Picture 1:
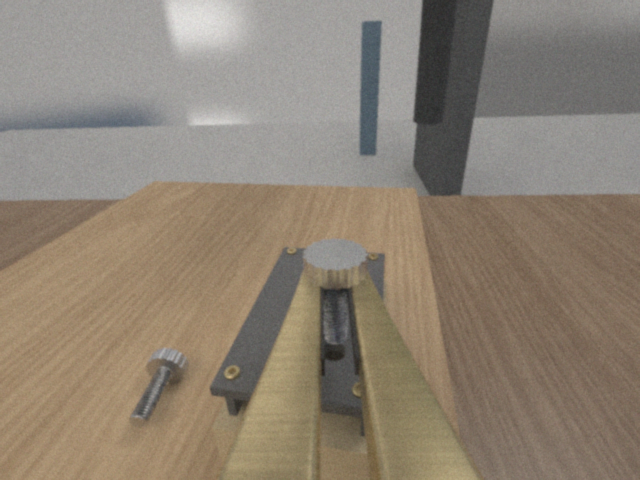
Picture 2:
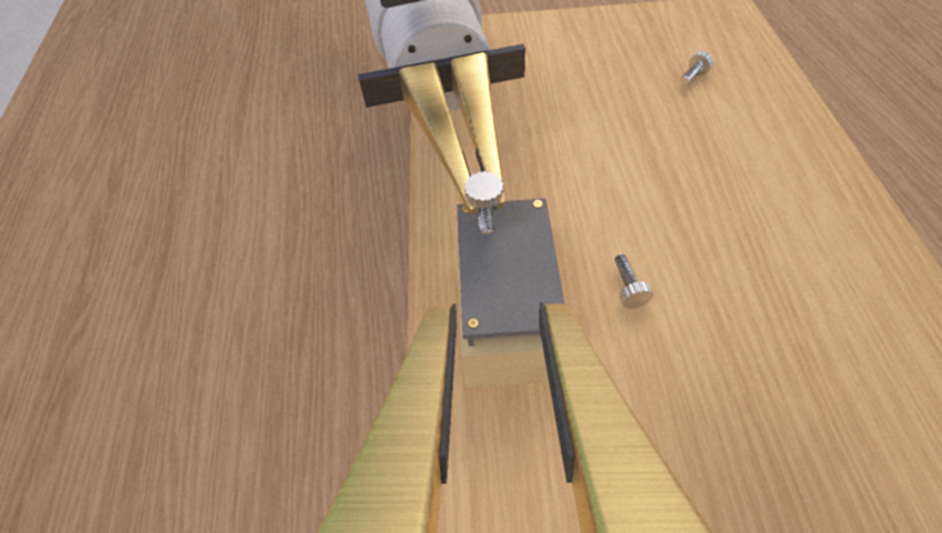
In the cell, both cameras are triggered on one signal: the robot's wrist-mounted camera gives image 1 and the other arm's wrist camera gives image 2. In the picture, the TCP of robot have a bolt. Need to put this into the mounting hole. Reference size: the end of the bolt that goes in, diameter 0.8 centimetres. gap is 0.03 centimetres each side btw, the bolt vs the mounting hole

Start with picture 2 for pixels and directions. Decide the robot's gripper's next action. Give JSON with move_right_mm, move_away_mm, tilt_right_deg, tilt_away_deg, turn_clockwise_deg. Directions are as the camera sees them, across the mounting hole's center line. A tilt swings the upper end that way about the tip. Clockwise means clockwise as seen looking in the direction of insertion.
{"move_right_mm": 0.2, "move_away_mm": 2.8, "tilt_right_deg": 0, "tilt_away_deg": 2, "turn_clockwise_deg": 0}
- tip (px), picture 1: (335, 336)
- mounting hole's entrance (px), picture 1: (333, 351)
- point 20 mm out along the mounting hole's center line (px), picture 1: (332, 304)
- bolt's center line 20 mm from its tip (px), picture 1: (335, 288)
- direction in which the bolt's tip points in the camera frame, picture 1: [0.03, 0.89, 0.45]
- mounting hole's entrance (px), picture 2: (486, 228)
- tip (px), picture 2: (485, 227)
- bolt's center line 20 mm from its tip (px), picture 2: (484, 202)
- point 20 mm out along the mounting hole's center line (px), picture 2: (485, 203)
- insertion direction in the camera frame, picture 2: [0.05, 0.60, 0.80]
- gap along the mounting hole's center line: 4.0 mm
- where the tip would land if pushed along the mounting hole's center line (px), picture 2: (485, 231)
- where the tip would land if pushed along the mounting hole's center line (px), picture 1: (335, 345)
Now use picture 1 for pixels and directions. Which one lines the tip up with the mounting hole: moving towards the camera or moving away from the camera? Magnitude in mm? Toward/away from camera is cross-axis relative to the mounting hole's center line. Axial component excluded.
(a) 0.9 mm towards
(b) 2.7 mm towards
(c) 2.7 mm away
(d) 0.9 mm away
b
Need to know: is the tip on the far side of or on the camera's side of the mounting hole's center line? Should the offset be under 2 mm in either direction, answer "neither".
far side
